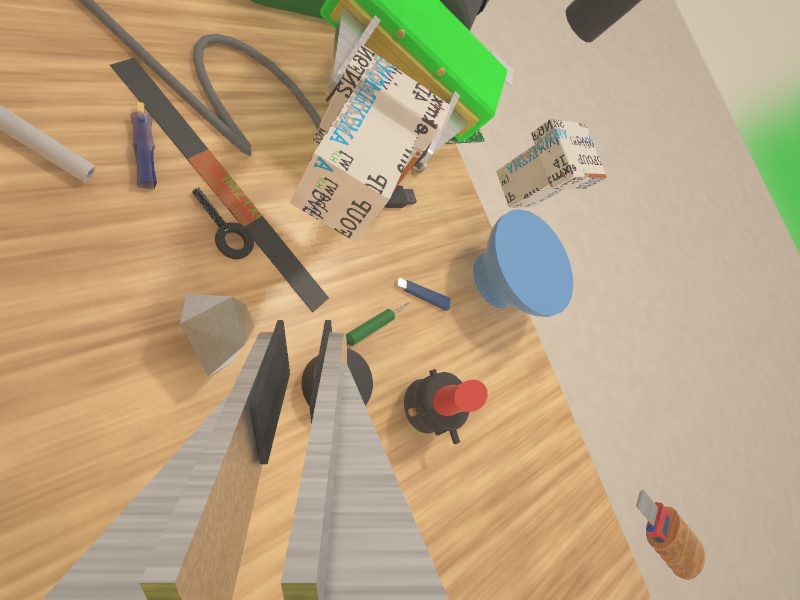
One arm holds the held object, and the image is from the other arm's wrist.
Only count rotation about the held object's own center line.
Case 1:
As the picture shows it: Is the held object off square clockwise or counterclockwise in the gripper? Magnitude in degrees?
Counterclockwise, 9 deg
